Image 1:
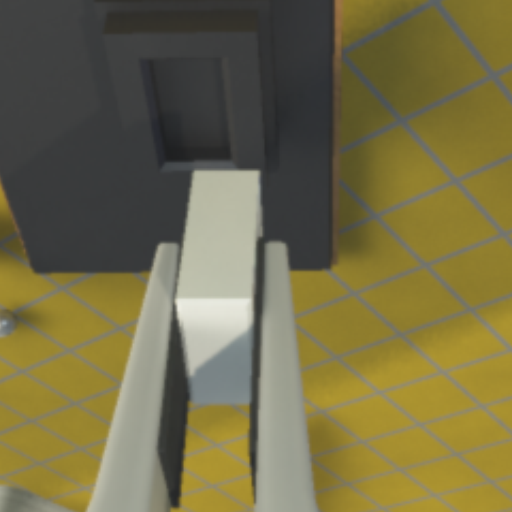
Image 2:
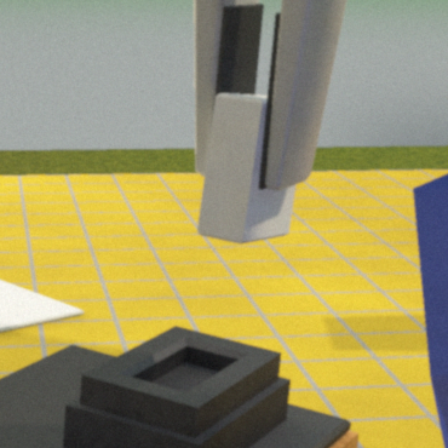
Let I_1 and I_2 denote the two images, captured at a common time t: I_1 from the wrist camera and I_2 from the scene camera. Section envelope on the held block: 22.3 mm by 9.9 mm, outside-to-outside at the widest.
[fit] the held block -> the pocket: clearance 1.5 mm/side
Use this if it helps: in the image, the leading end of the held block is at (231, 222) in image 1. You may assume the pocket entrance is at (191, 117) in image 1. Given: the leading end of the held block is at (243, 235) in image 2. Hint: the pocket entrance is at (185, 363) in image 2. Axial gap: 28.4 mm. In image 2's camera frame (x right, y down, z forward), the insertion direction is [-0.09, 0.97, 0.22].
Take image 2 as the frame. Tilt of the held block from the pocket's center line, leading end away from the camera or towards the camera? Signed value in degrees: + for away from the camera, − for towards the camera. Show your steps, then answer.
If it were straight, the held block would be seen about 75° from end-on
It's seen about 81° from end-on
Its rear end leans 81 - 75 = 6° away from the camera, so its leading end points towards the camera
Answer: -6
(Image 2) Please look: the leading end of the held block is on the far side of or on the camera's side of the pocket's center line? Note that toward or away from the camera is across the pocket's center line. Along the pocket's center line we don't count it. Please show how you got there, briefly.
Image 2: leading end at (243, 235), pocket at (185, 363)
Image 1: leading end at (231, 222), pocket at (191, 117)
Let g be the gap along the axis, d the offset away from image 2's camera, and s the offset to the right in image 2
s ≈ 9.3 mm
In image 2 it looks 26.2 mm out along the axis: 0.94 g + 0.35 d - 0.01 s = 26.2
In image 1 it looks 15.8 mm out along the axis: 0.68 g - 0.59 d - 0.43 s = 15.8
Solving: g = 28.3 mm, d = -0.9 mm
Answer: Camera's side
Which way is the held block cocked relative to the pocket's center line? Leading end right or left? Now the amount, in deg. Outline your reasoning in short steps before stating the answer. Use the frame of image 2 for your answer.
Leading end at (243, 235)
20 mm back along its center line: (258, 136)
If it were straight, that would be at (253, 137)
The difference has a component of 4.9 px right
At about 5.07 px/mm, that's 4.9 / 5.07 = 1.0 mm
Its rear end leans asin(1.0 / 20) = 3° that way, so its leading end points left
Answer: Left, 3°
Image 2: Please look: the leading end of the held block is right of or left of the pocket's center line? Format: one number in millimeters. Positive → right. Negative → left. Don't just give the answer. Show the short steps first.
Leading end at (243, 235), pocket at (185, 363)
Gap along the axis ≈ 28.4 mm
Pushed straight in, it lands at (230, 369)
Its miss has a component of 45.5 px right
Scale that way ≈ 4.87 px/mm
Offset = 45.5 / 4.87 = 9.3 mm
Answer: 9.3
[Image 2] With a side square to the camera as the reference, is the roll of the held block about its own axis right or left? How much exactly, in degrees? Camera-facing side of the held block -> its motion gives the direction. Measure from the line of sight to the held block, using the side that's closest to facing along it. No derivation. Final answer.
Left, 24°
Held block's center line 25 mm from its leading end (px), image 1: (220, 341)
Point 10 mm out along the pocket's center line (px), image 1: (187, 156)
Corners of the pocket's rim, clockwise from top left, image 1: (147, 64), (220, 63), (231, 165), (165, 166)
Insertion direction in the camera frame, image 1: [0.00, -0.74, 0.67]
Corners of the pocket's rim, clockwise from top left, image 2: (127, 373), (187, 340), (240, 353), (183, 388)
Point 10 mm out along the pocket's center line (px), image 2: (189, 317)
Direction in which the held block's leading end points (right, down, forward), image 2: [-0.14, 0.98, 0.11]
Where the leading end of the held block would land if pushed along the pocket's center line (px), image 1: (238, 104)
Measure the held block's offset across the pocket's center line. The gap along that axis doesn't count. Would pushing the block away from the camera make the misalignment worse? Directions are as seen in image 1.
No
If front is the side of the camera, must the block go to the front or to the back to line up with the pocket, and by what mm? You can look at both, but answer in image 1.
To the back, 4.4 mm.
